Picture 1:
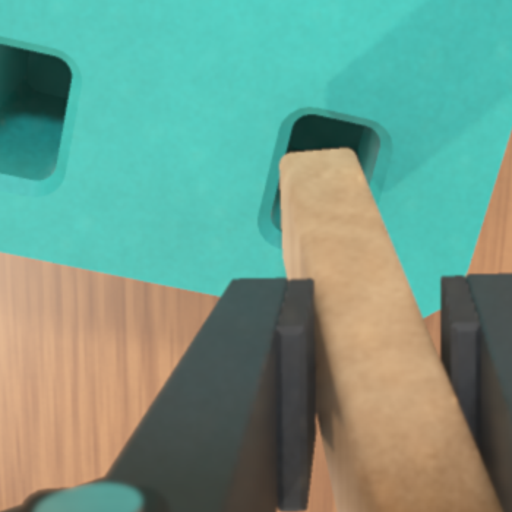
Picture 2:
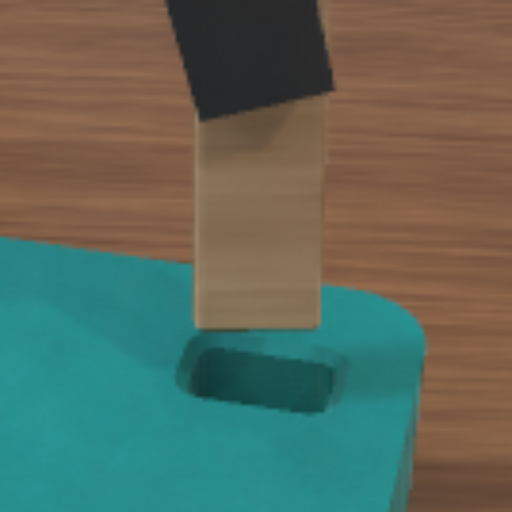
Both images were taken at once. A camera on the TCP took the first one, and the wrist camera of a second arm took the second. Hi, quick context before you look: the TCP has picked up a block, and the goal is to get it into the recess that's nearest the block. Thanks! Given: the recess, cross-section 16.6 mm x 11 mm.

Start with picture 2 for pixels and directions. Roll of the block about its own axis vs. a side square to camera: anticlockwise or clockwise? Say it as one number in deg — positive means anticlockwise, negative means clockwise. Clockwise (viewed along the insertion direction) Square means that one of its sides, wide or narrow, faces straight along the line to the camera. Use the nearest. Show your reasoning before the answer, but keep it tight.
Across its tip, its midline runs from (198, 318) to (312, 317)
Square to the camera, that would run from (198, 316) to (312, 318)
So it's rolled about 4° anticlockwise
So: 4

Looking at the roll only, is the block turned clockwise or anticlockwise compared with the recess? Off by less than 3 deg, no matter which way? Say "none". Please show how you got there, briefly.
Across its tip, its midline runs from (198, 318) to (312, 317)
Matched to the recess, that would run from (199, 312) to (312, 323)
So it's rolled about 14° anticlockwise
So: Anticlockwise

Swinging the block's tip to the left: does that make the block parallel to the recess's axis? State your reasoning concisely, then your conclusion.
Tip at (255, 317)
20 mm back along its center line: (258, 150)
If it were straight, that would be at (263, 163)
The difference has a component of 5.9 px to the left
At about 9.18 px/mm, that's 5.9 / 9.18 = 0.6 mm
Its back end leans asin(0.6 / 20) = 2° that way, so its tip points to the right
So: Yes

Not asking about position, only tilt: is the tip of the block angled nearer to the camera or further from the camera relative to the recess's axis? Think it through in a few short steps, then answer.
Tip at (255, 317)
20 mm back along its center line: (258, 150)
If it were straight, that would be at (263, 163)
The difference has a component of 15.5 px further from the camera
At about 4.57 px/mm, that's 15.5 / 4.57 = 3.4 mm
Its back end leans asin(3.4 / 20) = 10° that way, so its tip points nearer to the camera
So: Nearer

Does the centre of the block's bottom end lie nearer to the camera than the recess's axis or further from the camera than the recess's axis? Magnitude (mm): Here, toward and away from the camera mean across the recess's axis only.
0.5 mm nearer

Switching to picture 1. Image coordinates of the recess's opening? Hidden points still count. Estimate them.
(324, 185)

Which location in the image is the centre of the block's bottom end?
(318, 205)

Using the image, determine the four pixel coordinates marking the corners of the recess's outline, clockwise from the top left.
(295, 114), (385, 134), (352, 253), (265, 235)

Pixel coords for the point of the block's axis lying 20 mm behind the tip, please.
(345, 294)

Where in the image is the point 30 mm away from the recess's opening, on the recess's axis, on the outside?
(313, 322)

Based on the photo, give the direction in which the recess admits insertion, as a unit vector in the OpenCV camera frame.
[-0.05, -0.31, 0.95]

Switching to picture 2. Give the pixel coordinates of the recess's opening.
(262, 371)

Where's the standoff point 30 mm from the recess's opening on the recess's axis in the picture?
(275, 144)

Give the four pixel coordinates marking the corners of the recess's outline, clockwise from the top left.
(203, 334), (340, 355), (324, 408), (183, 387)

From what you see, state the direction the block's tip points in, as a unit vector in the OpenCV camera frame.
[-0.04, 0.87, 0.48]

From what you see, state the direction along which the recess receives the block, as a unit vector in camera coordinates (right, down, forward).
[-0.07, 0.78, 0.62]

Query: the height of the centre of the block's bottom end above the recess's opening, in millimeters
7.8

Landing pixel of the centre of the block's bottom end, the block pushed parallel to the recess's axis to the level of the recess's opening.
(252, 373)

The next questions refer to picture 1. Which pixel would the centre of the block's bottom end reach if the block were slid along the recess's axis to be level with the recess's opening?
(321, 176)
